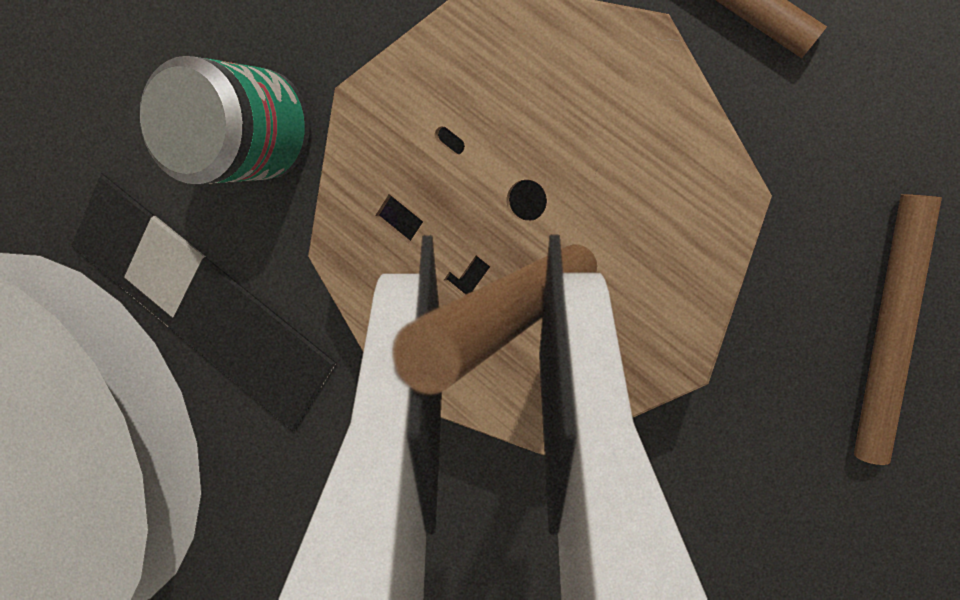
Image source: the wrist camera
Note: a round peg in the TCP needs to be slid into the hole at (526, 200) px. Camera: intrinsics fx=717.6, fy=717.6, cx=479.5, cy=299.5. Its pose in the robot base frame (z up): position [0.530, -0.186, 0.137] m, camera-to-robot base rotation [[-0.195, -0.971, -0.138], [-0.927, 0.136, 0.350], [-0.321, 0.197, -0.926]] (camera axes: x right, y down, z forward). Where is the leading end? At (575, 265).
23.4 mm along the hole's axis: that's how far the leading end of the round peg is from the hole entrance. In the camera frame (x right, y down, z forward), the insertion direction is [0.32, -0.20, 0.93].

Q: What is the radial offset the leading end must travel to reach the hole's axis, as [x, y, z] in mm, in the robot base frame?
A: [9.3, 11.6, 0.0]
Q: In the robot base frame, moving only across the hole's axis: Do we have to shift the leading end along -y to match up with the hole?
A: no
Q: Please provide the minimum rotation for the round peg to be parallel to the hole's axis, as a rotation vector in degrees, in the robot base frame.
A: [3, -1, 0]
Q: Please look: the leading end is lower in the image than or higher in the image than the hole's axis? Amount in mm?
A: lower, 6.8 mm
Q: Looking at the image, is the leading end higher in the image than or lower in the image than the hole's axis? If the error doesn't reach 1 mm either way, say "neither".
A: lower
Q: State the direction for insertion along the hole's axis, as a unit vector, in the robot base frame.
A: [0.00, 0.00, -1.00]
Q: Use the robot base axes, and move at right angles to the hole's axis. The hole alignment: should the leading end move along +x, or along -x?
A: +x
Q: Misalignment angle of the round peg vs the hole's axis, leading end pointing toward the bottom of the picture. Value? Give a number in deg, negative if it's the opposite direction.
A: 0.0
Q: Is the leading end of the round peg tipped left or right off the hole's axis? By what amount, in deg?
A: right, 2.9 degrees
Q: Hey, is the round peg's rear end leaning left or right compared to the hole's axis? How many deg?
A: left, 2.9 degrees
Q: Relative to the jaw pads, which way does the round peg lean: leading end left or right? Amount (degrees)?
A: right, 20.8 degrees
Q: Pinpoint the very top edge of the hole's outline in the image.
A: (526, 179)
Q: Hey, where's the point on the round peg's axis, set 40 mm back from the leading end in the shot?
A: (456, 338)
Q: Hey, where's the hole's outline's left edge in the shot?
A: (506, 200)
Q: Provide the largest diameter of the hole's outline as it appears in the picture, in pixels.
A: 42 px
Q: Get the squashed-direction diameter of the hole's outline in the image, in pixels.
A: 40 px
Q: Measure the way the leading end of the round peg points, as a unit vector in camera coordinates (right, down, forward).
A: [0.37, -0.19, 0.91]
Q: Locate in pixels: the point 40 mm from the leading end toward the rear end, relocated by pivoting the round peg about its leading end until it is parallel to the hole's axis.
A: (479, 340)
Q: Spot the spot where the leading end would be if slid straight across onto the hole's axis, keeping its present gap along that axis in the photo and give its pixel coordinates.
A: (482, 212)
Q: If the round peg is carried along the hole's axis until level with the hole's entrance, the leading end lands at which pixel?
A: (604, 244)
